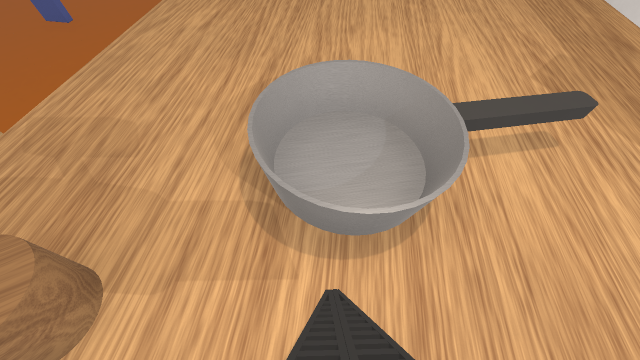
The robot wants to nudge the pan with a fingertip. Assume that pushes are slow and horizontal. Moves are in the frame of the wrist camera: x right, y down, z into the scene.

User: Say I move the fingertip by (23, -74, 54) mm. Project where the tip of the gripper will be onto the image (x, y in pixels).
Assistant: (360, 156)

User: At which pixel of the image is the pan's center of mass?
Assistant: (360, 148)

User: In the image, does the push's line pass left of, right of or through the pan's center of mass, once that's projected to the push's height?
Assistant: Through it

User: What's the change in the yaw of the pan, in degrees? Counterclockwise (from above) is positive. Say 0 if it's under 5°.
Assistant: 0

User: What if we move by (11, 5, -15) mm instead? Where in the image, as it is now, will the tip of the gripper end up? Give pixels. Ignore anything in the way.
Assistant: (358, 320)

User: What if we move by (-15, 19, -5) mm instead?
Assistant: (301, 337)

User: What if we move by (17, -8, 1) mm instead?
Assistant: (365, 277)

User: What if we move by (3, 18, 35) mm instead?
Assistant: (333, 298)

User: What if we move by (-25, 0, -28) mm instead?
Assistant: (271, 325)

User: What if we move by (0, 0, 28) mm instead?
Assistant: (330, 273)
